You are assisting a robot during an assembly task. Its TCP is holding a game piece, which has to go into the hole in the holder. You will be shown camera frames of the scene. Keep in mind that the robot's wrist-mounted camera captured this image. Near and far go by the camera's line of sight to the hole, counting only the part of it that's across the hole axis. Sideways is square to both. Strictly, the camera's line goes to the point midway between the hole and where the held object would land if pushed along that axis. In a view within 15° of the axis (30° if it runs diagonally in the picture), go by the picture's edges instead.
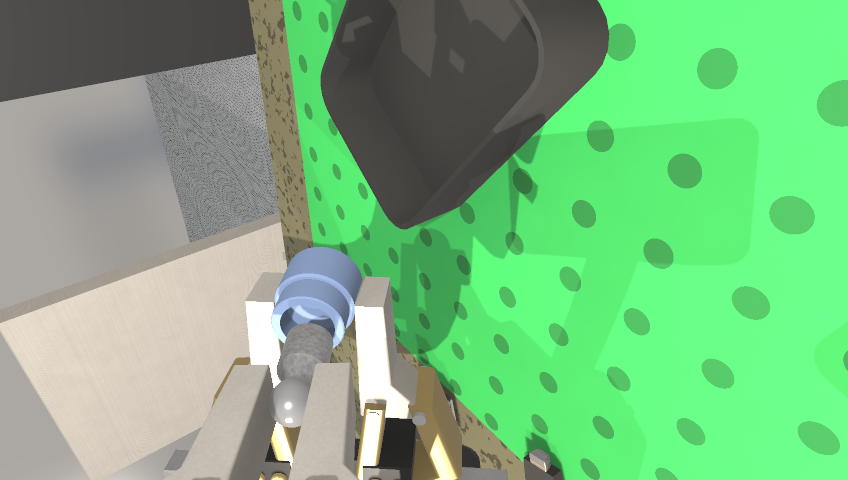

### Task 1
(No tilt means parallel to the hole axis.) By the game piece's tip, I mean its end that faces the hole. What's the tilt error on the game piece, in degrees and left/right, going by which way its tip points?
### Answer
3° left
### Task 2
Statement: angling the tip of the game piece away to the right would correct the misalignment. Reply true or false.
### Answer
true
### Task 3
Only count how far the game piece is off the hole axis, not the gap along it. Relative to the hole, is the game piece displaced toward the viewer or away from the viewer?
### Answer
Away from the viewer
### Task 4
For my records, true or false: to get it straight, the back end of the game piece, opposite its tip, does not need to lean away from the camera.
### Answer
False
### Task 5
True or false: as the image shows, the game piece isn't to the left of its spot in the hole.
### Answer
True
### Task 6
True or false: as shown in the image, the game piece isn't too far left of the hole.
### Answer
True
